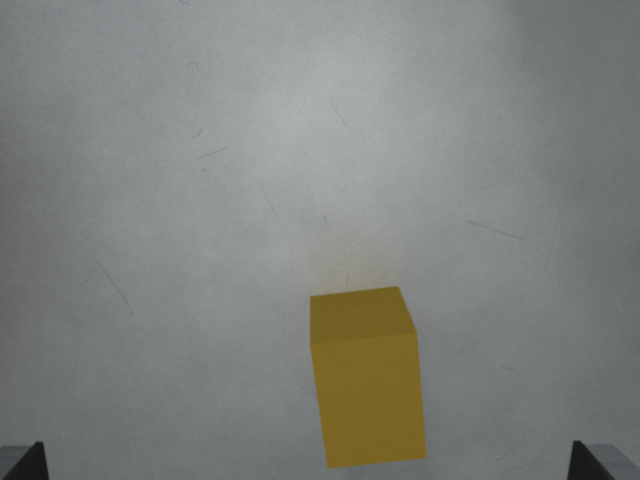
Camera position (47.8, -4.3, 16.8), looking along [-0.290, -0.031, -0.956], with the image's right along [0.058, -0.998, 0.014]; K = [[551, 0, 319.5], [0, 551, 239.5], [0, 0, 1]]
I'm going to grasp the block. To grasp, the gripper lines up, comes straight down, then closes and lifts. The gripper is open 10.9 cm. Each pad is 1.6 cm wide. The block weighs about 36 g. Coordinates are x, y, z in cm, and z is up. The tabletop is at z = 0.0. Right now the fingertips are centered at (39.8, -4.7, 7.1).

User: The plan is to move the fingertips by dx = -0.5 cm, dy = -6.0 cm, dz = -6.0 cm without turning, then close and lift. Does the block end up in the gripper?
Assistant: No.

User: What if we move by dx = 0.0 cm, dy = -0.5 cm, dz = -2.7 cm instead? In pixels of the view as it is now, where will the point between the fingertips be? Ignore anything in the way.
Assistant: (328, 400)

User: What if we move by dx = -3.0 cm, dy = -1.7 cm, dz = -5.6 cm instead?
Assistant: (357, 429)

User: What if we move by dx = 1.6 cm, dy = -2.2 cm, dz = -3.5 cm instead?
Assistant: (396, 331)

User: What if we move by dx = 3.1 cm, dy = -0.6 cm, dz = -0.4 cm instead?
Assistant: (348, 332)
